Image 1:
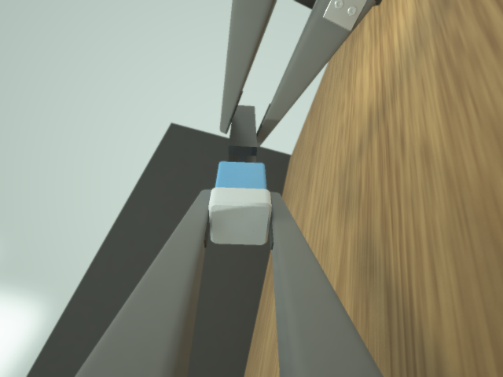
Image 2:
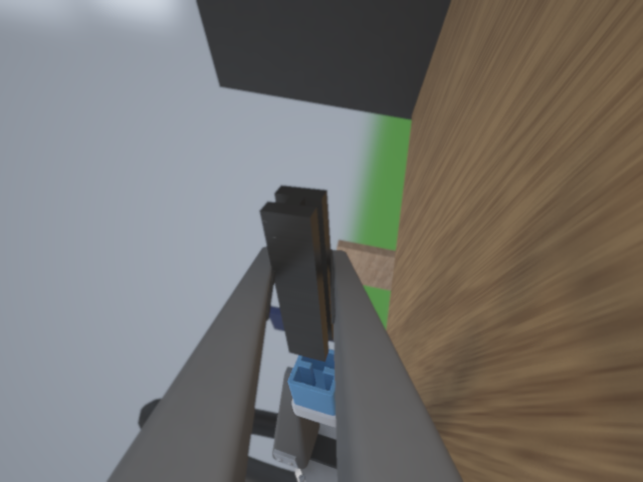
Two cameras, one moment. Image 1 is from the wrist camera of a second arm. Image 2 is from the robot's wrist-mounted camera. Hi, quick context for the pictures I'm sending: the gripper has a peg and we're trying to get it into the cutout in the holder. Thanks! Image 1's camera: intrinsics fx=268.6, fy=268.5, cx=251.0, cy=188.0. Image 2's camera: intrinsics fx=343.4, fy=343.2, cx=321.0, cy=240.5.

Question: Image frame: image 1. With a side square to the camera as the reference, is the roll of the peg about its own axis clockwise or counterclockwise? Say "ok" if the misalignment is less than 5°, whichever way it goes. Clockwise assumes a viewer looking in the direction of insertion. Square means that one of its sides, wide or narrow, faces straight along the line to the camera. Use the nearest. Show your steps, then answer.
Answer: Across its tip, its midline runs from (228, 158) to (256, 159)
Square to the camera, that would run from (228, 158) to (256, 159)
So it's rolled about 0°
Answer: ok
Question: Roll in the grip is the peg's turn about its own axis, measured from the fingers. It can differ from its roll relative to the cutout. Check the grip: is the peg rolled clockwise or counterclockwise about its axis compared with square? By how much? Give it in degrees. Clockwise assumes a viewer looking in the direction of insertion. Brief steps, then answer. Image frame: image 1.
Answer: Across its tip, its midline runs from (228, 158) to (256, 159)
Square in the fingers, that would run from (228, 154) to (255, 163)
So it's rolled about 19° clockwise
Answer: Clockwise, 19°
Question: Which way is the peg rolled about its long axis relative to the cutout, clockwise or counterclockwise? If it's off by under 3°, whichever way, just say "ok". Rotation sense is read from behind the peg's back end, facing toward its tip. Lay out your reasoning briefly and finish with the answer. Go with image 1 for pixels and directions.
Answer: Across its tip, its midline runs from (228, 158) to (256, 159)
Matched to the cutout, that would run from (228, 158) to (256, 159)
So it's rolled about 0°
Answer: ok
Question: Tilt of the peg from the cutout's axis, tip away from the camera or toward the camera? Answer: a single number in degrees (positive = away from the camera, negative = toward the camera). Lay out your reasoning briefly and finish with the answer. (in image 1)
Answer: Tip at (242, 159)
50 mm back along its center line: (243, 127)
If it were straight, that would be at (243, 124)
The difference has a component of 3.5 px away from the camera
At about 1.21 px/mm, that's 3.5 / 1.21 = 2.9 mm
Its back end leans asin(2.9 / 50) = 3° that way, so its tip points toward the camera
Answer: -3
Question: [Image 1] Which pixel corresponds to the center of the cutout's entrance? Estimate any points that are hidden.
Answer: (241, 180)
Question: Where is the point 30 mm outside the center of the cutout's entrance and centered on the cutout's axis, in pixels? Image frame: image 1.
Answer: (242, 152)
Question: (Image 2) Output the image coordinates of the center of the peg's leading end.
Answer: (313, 341)
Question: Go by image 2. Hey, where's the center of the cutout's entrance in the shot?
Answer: (317, 367)
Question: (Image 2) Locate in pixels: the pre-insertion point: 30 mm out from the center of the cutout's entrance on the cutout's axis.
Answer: (311, 333)
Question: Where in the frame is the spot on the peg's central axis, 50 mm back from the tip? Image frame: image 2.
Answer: (302, 261)
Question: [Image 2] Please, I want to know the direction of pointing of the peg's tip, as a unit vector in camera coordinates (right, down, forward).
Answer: [0.07, 0.79, 0.61]
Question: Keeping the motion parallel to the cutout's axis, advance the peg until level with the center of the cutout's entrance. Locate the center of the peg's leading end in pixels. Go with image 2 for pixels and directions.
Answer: (317, 366)
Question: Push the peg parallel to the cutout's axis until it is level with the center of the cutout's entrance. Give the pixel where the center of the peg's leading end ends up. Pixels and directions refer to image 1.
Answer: (241, 181)
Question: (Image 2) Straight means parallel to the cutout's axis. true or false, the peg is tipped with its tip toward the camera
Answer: true
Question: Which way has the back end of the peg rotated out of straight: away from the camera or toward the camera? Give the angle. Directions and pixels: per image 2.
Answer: Away from the camera, 3°
